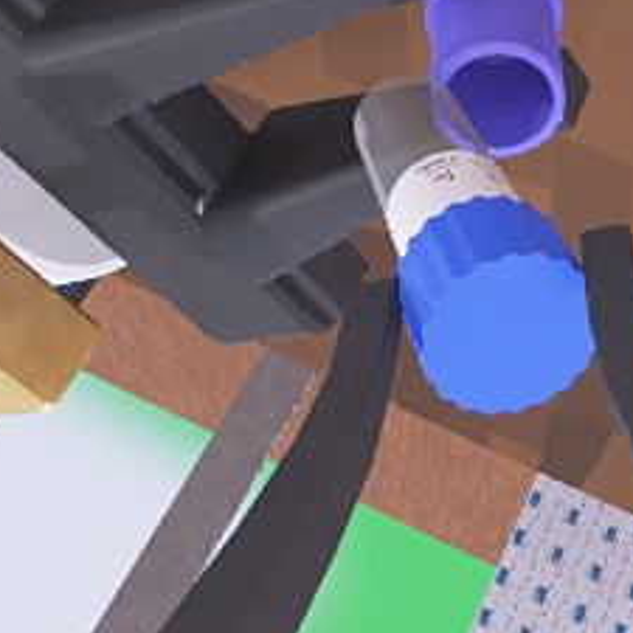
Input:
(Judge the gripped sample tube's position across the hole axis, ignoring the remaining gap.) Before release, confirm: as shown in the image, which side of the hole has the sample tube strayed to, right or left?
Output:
Left

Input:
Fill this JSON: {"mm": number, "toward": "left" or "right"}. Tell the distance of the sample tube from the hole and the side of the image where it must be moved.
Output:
{"mm": 15, "toward": "right"}

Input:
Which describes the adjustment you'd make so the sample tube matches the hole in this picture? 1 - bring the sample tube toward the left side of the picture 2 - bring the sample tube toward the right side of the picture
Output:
2

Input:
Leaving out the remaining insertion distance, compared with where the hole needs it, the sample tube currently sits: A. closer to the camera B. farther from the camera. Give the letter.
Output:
B

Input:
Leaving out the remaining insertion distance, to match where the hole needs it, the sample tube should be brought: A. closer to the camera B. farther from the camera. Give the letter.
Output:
A

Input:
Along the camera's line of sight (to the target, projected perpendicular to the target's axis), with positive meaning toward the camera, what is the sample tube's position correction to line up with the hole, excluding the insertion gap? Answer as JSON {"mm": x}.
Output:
{"mm": 2}

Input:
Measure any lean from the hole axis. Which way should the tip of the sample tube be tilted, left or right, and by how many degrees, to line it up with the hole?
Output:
Right, 13 degrees

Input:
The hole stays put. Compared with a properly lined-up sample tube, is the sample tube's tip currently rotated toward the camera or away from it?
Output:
The tip is rotated 10° away from the camera.

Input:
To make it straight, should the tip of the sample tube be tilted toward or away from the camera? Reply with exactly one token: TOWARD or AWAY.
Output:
TOWARD
